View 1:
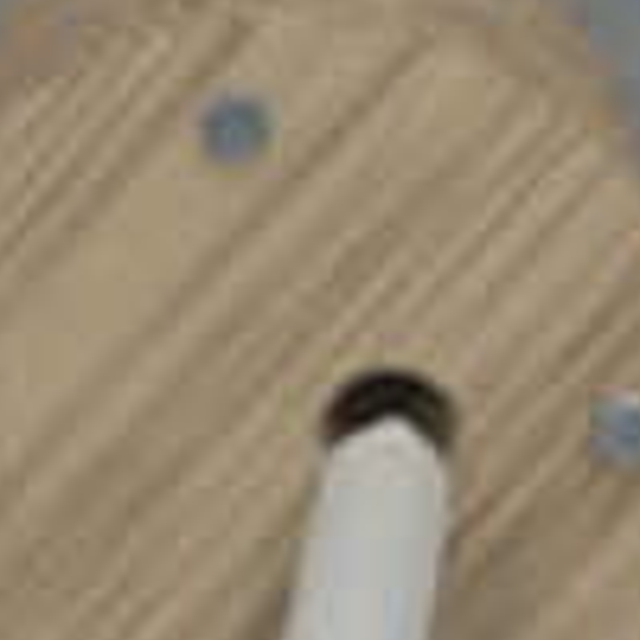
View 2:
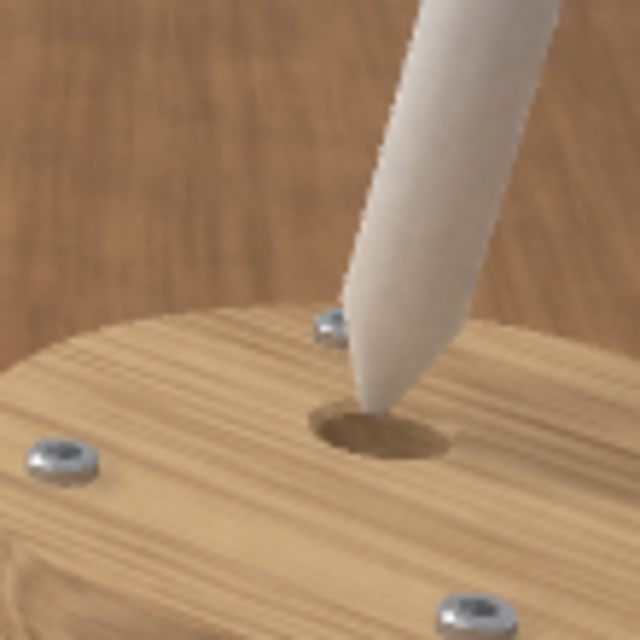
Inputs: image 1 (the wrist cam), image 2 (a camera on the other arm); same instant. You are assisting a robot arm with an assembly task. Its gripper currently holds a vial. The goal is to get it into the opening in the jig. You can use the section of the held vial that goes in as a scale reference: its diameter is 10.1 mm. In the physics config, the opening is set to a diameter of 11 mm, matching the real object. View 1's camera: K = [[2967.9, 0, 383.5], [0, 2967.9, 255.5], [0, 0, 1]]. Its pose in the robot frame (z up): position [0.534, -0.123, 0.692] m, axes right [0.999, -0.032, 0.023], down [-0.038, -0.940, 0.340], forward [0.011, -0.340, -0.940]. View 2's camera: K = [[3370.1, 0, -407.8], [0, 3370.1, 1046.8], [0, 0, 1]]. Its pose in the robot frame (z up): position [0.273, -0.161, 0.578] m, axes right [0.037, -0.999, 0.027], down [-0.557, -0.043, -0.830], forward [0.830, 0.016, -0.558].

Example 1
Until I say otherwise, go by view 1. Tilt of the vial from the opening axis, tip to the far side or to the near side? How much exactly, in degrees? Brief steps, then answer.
If it were straight, the vial would be seen about 23° from end-on
It's seen about 28° from end-on
Its back end leans 28 - 23 = 5° to the far side, so its tip points to the near side
Answer: 5 deg to the near side
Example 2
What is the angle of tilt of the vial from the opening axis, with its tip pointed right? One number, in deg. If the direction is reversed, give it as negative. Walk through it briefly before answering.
Tip at (395, 433)
20 mm back along its center line: (371, 556)
If it were straight, that would be at (402, 537)
The difference has a component of 31.8 px left
At about 13.19 px/mm, that's 31.8 / 13.19 = 2.4 mm
Its back end leans asin(2.4 / 20) = 7° that way, so its tip points right
Answer: 7
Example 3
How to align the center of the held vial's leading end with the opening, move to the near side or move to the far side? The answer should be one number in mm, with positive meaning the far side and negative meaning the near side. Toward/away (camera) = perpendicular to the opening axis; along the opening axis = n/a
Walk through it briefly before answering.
View 1: tip at (395, 433), opening at (390, 436)
View 2: tip at (374, 407), opening at (384, 428)
Let g be the gap along the axis, d the offset away from view 1's camera, and s the offset to the right in view 1
s ≈ 0.5 mm
In view 1 it looks -0.2 mm out along the axis: 0.4 g + 0.92 d = -0.2
In view 2 it looks 1.6 mm out along the axis: 0.92 g + 0.09 d + 0.37 s = 1.6
Solving: g = 1.6 mm, d = -0.9 mm
Answer: 0.9
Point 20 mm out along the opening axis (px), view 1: (396, 540)
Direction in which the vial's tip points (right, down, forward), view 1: [0.09, -0.42, 0.90]
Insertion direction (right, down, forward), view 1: [-0.02, -0.34, 0.94]
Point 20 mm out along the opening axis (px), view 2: (424, 195)
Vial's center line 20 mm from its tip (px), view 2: (438, 186)
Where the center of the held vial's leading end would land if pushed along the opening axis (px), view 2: (371, 426)
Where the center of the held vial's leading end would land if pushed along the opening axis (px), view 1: (394, 424)
